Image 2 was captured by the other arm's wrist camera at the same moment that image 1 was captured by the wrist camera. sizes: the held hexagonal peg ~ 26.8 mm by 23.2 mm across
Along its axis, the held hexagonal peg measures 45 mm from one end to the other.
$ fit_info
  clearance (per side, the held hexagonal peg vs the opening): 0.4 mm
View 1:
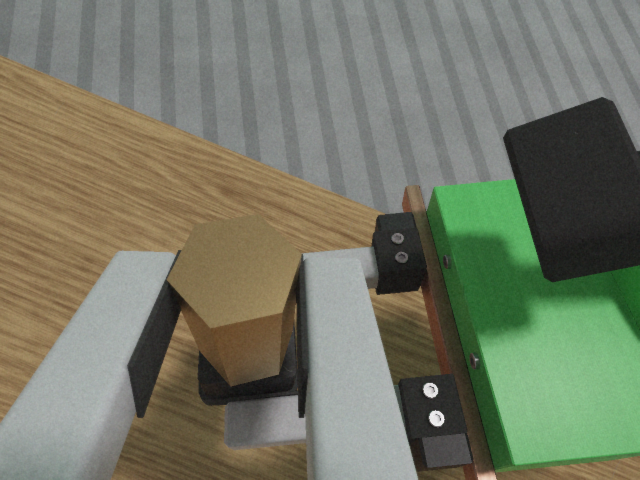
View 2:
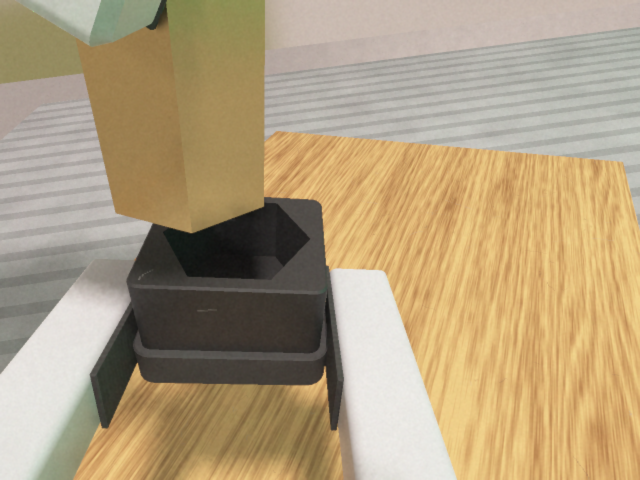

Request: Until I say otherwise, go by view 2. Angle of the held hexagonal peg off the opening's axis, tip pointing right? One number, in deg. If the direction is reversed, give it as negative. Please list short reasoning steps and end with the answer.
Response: Tip at (193, 189)
20 mm back along its center line: (180, 70)
If it were straight, that would be at (180, 71)
The difference has a component of 0.1 px left
At about 7.09 px/mm, that's 0.1 / 7.09 = 0.0 mm
Its rear end leans asin(0.0 / 20) = 0° that way
=> 0
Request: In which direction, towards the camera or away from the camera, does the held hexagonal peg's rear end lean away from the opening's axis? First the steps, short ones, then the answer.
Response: If it were straight, the held hexagonal peg would be seen about 59° from end-on
It's seen about 61° from end-on
Its rear end leans 61 - 59 = 2° away from the camera, so its tip points towards the camera
=> away
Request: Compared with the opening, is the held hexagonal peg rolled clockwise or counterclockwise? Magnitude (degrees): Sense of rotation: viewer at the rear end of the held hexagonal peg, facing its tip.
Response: 20° clockwise
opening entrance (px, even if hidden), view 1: (248, 327)
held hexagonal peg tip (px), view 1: (247, 340)
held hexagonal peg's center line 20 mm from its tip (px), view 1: (243, 314)
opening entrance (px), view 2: (237, 235)
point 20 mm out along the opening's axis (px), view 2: (234, 136)
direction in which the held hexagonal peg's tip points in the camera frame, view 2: [-0.08, 0.81, 0.58]
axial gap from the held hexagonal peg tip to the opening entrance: 9.5 mm
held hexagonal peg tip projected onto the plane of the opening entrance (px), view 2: (197, 233)
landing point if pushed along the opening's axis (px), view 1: (248, 350)
